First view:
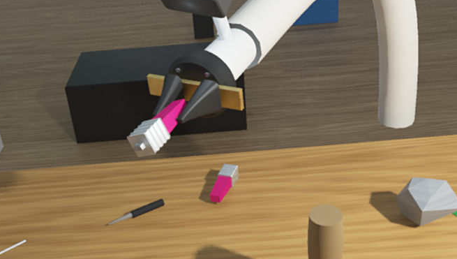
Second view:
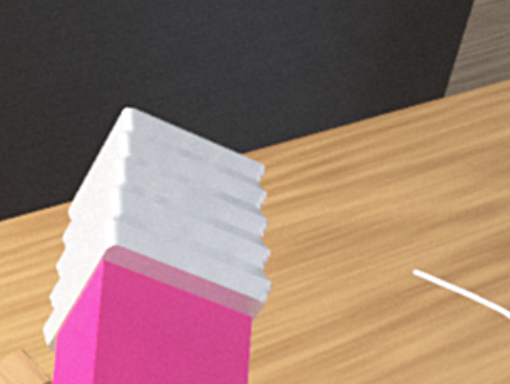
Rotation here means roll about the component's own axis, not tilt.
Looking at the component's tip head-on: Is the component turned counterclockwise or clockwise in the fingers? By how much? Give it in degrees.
22 deg counterclockwise
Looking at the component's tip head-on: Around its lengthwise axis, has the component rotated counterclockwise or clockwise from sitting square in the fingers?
counterclockwise
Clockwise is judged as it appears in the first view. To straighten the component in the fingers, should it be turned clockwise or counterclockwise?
clockwise
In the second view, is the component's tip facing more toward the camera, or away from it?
away
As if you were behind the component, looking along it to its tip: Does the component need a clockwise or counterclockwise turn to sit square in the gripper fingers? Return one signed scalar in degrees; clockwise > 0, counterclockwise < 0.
-22
